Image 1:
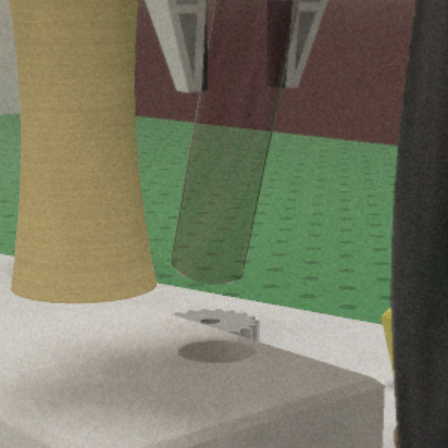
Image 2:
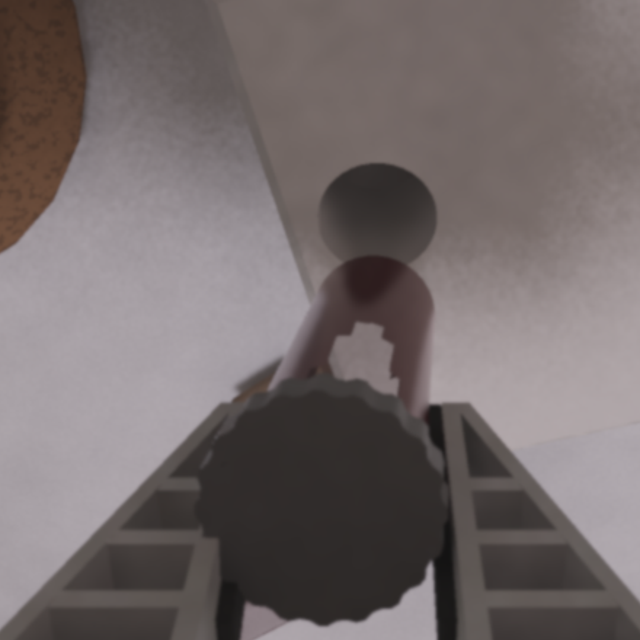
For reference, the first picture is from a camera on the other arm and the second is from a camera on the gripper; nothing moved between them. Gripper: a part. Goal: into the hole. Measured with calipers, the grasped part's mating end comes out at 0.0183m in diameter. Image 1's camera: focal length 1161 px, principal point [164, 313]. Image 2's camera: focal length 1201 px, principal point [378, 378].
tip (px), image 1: [206, 269]
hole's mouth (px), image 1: [216, 351]
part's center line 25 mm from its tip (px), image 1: [224, 176]
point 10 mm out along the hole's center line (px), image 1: [216, 312]
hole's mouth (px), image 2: [377, 218]
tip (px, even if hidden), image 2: [374, 314]
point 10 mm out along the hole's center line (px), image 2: [377, 247]
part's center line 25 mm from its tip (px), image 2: [362, 359]
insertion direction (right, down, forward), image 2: [0.00, -0.54, 0.84]
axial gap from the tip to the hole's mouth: 19.5 mm
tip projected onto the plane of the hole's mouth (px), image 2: [374, 254]
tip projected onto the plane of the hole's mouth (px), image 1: [207, 344]
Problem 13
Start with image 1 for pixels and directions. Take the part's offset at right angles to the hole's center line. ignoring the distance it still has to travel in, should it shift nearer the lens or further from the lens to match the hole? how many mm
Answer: nearer the lens, 6.0 mm
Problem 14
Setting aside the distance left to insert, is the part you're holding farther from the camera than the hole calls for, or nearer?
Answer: Farther
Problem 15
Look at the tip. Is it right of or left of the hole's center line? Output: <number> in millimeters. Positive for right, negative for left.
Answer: -2.4
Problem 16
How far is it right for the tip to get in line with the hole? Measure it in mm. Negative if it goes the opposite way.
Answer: 2.4
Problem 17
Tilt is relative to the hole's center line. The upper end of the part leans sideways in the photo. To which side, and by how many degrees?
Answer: Right, 10.1°
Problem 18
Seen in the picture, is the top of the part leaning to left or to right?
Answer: right
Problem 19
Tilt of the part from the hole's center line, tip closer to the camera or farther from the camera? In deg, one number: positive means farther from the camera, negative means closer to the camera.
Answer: 13.3
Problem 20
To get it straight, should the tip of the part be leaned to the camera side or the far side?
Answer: Lean it 13.3° to the camera side.
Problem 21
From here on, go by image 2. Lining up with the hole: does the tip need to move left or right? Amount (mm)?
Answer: 0.4 mm right
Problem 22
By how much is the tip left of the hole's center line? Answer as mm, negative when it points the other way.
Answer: 0.4
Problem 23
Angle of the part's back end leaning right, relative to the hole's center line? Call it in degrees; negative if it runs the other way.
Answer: -3.6
